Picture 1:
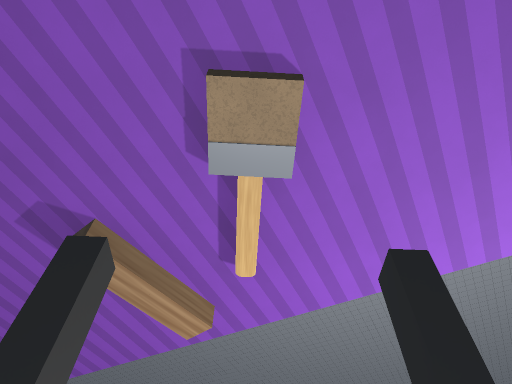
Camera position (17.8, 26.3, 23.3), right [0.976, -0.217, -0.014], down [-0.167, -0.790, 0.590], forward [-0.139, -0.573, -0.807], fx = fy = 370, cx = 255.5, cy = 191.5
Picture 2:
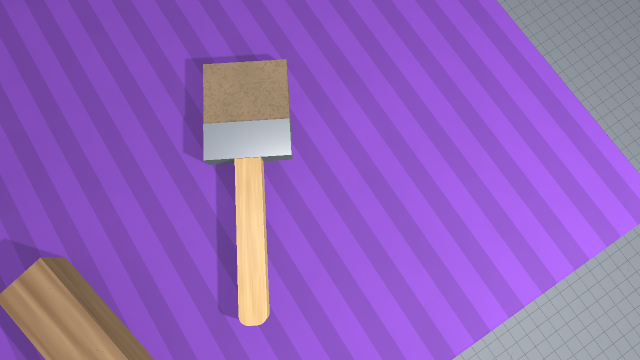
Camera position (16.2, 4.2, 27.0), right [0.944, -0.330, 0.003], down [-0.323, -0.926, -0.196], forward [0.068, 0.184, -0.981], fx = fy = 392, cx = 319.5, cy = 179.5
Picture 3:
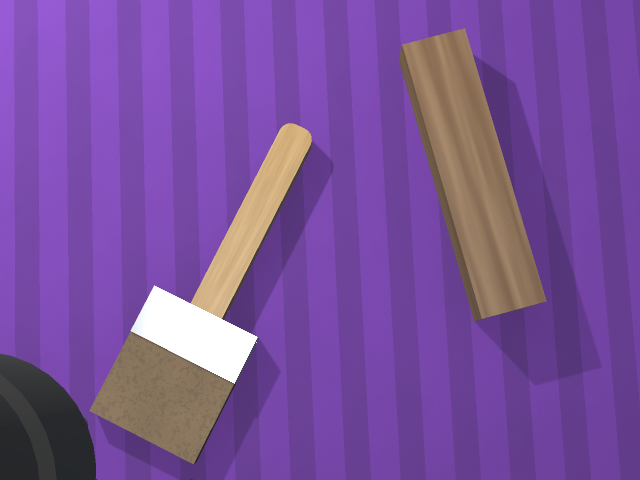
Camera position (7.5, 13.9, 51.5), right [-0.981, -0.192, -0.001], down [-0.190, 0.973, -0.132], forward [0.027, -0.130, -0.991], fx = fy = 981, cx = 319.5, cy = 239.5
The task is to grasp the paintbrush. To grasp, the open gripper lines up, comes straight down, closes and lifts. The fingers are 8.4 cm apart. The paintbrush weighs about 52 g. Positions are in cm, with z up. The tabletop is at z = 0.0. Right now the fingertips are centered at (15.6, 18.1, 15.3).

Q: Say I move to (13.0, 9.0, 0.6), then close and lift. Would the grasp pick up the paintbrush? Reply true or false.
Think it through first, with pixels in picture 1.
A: Open fingertips: (195, 203) and (302, 207)
Their height above the table: 0.6 cm
Way in: clear.
The fingers overlap it by 0.6 cm from their tips.
Width at the pads: 1.7 cm
Once gripped, the pads press on it head-on.
Weight: about 52 g
Center of mass: (250, 167), 3.6 cm horizontally from the middle of where it's gripped
The pads can hold that.
Answer: true
